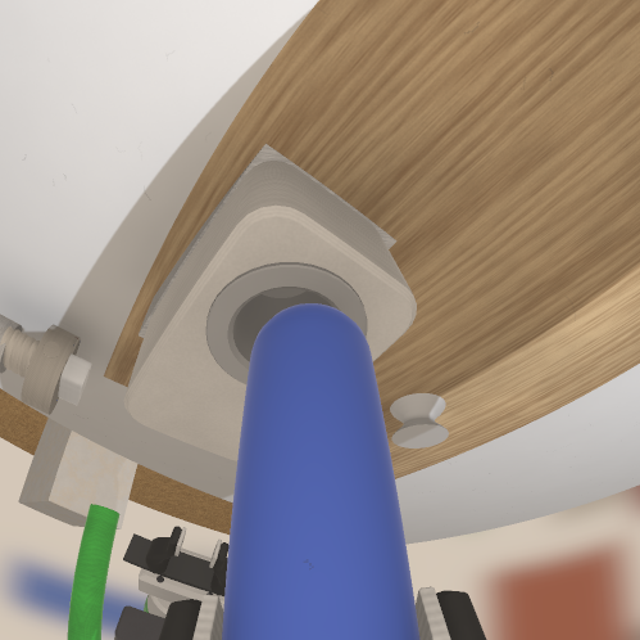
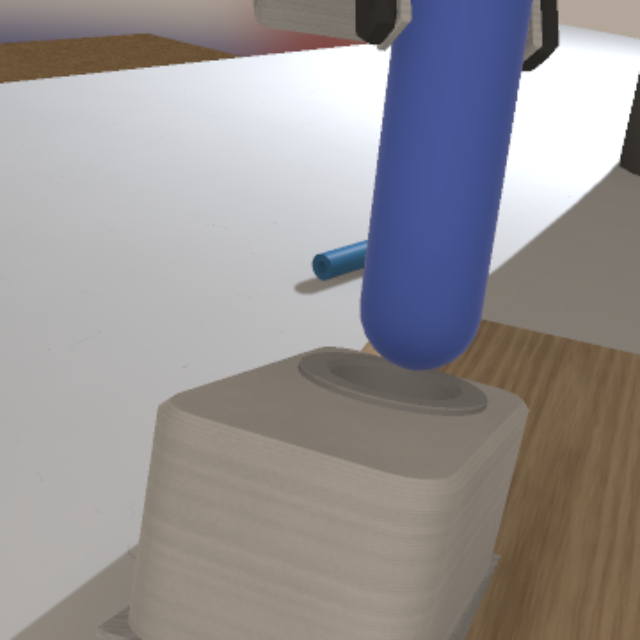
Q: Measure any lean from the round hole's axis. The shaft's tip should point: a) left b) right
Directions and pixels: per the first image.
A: a

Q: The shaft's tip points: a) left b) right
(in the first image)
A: b

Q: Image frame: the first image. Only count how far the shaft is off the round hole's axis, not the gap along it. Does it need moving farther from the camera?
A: Yes.

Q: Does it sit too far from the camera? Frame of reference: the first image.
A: No.

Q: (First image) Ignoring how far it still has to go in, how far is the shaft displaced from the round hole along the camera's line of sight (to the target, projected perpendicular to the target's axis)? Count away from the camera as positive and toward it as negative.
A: -3.9 mm

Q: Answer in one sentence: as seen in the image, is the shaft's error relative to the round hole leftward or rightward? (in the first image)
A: Its error is rightward.

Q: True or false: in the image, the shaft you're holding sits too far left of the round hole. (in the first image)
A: False

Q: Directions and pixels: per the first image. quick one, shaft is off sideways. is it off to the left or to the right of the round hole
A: to the right
